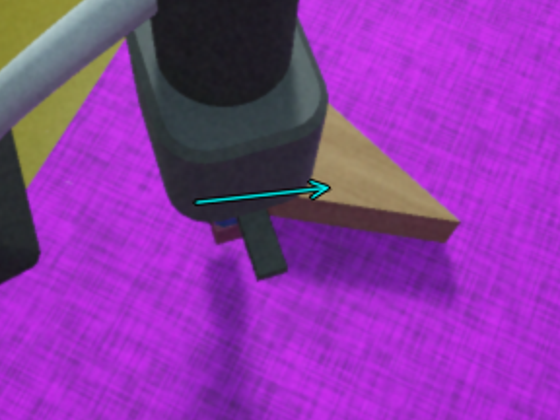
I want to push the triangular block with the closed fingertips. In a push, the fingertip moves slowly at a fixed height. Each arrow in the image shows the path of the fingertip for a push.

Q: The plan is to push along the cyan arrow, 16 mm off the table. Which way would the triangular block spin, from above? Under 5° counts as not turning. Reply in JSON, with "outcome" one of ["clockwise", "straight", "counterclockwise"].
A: {"outcome": "counterclockwise"}
